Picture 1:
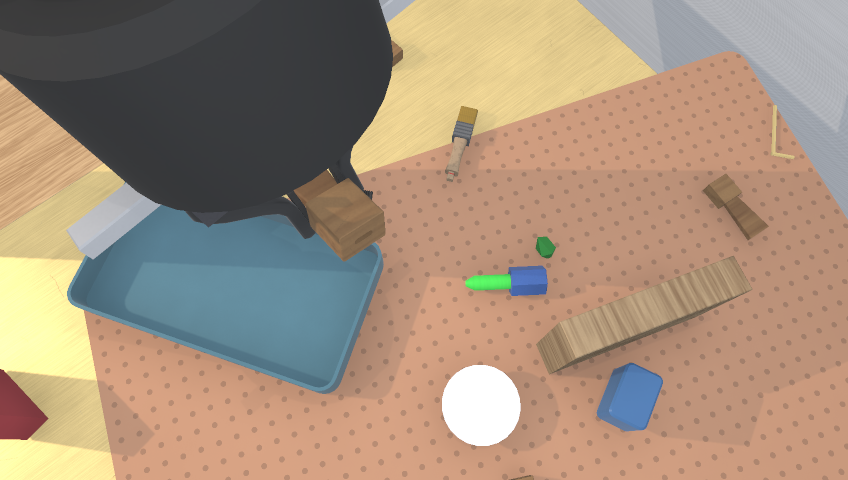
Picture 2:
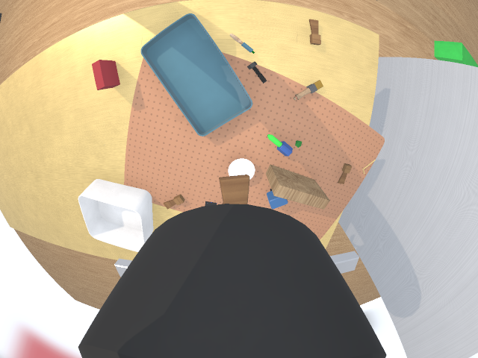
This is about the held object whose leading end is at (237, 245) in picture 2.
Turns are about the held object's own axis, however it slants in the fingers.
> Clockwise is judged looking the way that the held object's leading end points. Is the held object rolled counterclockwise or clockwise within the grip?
counterclockwise
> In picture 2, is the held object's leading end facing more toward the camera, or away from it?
away
